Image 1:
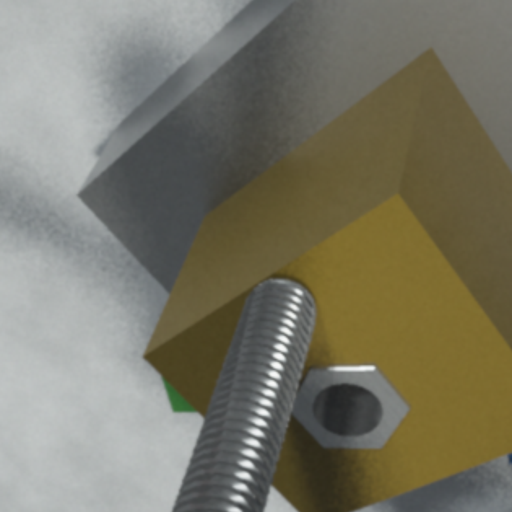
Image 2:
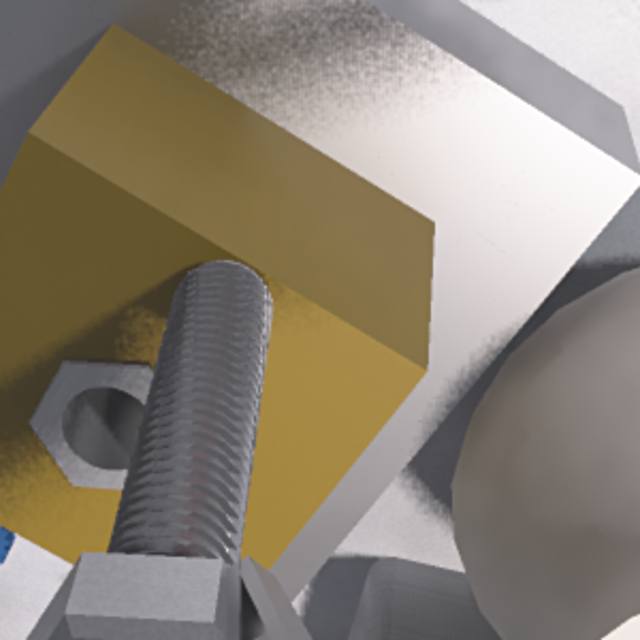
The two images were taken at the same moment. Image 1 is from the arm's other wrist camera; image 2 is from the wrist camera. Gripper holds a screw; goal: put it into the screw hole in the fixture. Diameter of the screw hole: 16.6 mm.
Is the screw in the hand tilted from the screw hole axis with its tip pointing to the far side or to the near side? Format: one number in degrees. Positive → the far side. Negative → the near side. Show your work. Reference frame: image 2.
If it were straight, the screw would be seen about 26° from end-on
It's seen about 25° from end-on
Its tail end leans 26 - 25 = 1° to the near side, so its tip points to the far side
=> 1

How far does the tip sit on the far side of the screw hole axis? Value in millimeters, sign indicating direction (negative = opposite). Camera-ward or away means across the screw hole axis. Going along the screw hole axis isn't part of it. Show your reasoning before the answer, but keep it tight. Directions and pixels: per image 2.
Image 2: tip at (223, 304), screw hole at (108, 429)
Image 1: tip at (281, 309), screw hole at (347, 410)
Let g be the gap along the axis, d the offset away from image 2's camera, and s the offset to the right in image 2
s ≈ 10.4 mm
In image 2 it looks -25.2 mm out along the axis: 0.54 g + 0.84 d - 0.03 s = -25.2
In image 1 it looks -18.7 mm across the axis (right is positive): 0.82 d + 0.57 s = -18.7
Solving: g = 0.6 mm, d = -30.0 mm
=> -30.0

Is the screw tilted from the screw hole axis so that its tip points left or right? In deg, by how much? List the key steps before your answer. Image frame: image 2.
Tip at (223, 304)
50 mm back along its center line: (190, 471)
If it were straight, that would be at (167, 471)
The difference has a component of 21.3 px right
At about 7.74 px/mm, that's 21.3 / 7.74 = 2.8 mm
Its tail end leans asin(2.8 / 50) = 3° that way, so its tip points left
=> left, 3 degrees
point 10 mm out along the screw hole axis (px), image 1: (340, 439)
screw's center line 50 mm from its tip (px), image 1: (233, 463)
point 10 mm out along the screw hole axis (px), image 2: (95, 459)
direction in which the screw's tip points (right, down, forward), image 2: [0.14, -0.59, 0.79]
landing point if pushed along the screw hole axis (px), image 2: (223, 303)
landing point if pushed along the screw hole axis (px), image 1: (281, 307)
